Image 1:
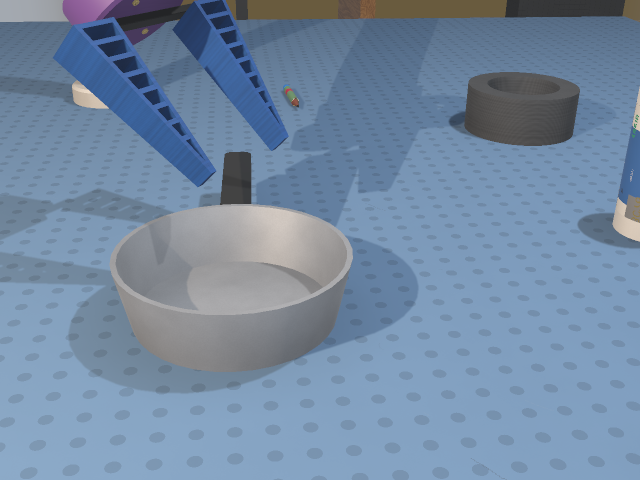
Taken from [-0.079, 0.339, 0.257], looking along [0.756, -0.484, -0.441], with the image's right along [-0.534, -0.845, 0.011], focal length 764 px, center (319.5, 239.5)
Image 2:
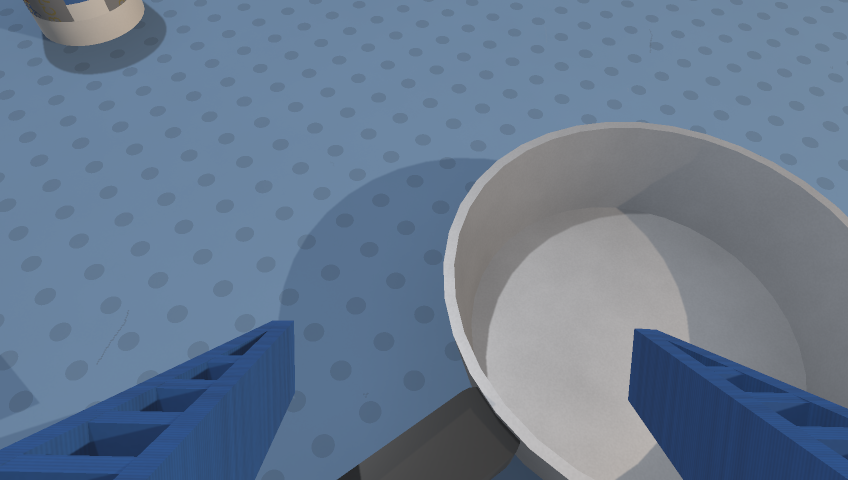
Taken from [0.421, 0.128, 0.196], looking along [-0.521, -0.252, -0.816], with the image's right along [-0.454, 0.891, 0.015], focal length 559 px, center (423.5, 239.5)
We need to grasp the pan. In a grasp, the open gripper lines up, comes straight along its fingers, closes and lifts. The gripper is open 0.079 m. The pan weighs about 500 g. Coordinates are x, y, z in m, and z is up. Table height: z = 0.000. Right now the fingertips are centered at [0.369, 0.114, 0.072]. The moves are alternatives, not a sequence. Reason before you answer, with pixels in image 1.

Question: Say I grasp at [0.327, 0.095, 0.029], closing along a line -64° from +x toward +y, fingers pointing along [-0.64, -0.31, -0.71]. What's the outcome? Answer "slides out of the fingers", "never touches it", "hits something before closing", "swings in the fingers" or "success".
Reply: Open fingertips: [267, 255] and [330, 213]
Their height above the table: 0.029 m
Way in: clear.
The fingers overlap it by 0.028 m from their tips.
Width at the pads: 0.007 m
Once gripped, the pads press on it about 10° from head-on.
Weight: about 500 g
Center of mass: [235, 284]
That's more twist than the pads can resist.
Answer: swings in the fingers

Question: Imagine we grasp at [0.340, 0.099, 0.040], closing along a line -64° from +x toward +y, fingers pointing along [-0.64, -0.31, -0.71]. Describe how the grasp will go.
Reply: Open fingertips: [251, 234] and [315, 195]
Their height above the table: 0.040 m
Way in: clear.
The fingers overlap it by 0.011 m from their tips.
Width at the pads: 0.007 m
Once gripped, the pads press on it about 5° from head-on.
Weight: about 500 g
Center of mass: [235, 284]
That's more twist than the pads can resist.
Answer: It swings in the fingers, since they grip too far from its center of mass.
